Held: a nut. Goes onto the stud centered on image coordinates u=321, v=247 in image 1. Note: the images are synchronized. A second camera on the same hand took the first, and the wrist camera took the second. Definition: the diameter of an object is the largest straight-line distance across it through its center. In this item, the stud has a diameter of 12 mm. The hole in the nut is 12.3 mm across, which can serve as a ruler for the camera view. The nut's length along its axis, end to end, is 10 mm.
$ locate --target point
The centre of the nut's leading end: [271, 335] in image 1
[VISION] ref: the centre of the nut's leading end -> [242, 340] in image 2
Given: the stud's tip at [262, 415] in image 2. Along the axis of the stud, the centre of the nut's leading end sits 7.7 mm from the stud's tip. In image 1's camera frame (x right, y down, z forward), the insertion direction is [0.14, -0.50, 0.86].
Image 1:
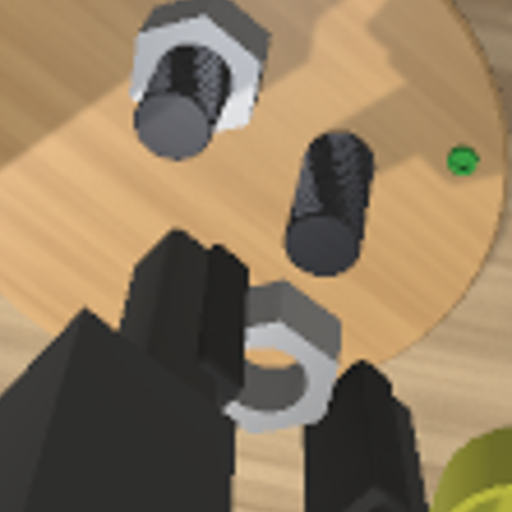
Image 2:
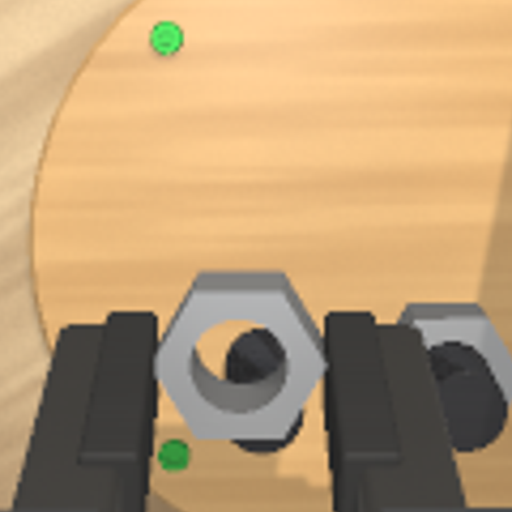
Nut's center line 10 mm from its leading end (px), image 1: [265, 379]
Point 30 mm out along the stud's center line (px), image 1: [293, 382]
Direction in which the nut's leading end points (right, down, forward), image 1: [0.08, -0.48, 0.87]
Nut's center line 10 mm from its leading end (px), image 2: [238, 366]
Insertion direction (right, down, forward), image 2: [-0.01, -0.11, 0.99]
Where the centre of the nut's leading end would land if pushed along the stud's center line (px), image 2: [242, 325]
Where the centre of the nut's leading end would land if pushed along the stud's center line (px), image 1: [279, 304]
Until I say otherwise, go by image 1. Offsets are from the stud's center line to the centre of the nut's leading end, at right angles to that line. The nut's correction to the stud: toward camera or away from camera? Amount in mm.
Toward camera, 12 mm.
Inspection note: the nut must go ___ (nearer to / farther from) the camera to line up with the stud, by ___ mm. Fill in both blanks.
Nearer to, 12 mm
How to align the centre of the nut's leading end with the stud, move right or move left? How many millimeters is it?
Right, 4 mm
